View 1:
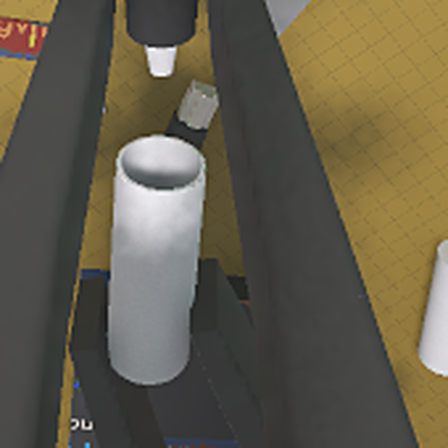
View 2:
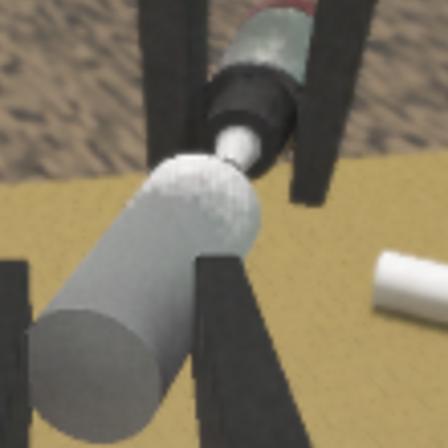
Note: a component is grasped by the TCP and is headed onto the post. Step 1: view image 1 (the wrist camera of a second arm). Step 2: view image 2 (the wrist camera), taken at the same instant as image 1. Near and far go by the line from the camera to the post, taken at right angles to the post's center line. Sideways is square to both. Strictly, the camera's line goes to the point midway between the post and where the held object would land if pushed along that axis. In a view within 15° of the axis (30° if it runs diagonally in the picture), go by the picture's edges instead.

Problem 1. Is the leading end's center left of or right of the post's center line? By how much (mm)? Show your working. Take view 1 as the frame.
Leading end at (161, 163), post at (161, 69)
Gap along the axis ≈ 22.1 mm
Pushed straight on, it lands at (161, 78)
Its miss has a component of 0.1 px left
Scale that way ≈ 4.78 px/mm
Offset = 0.1 / 4.78 = 0.0 mm
So: 0.0 mm

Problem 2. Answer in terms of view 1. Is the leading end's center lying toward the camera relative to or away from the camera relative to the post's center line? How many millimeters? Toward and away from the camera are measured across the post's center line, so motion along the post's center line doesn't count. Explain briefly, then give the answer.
View 1: leading end at (161, 163), post at (161, 69)
View 2: leading end at (201, 211), post at (227, 170)
Let g be the gap along the axis, d the offset away from view 1's camera, and s the offset to the right in view 1
s ≈ 0.0 mm
In view 1 it looks 19.9 mm out along the axis: 0.82 g - 0.58 d = 19.9
In view 2 it looks 7.7 mm out along the axis: 0.47 g + 0.84 d - 0.27 s = 7.7
Solving: g = 22.0 mm, d = -3.2 mm
So: 3.2 mm toward

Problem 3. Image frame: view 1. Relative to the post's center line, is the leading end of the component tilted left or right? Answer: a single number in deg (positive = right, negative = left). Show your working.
Leading end at (161, 163)
50 mm back along its center line: (148, 337)
If it were straight, that would be at (161, 329)
The difference has a component of 12.4 px left
At about 4.22 px/mm, that's 12.4 / 4.22 = 2.9 mm
Its back end leans asin(2.9 / 50) = 3° that way, so its leading end points right
So: 3
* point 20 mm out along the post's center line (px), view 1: (161, 145)
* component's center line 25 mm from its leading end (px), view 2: (154, 279)
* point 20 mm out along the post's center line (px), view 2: (202, 222)
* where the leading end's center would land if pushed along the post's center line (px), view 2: (229, 153)

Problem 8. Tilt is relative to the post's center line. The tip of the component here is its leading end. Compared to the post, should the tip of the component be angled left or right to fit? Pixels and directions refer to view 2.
Left.

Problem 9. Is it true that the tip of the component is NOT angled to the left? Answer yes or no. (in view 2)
yes
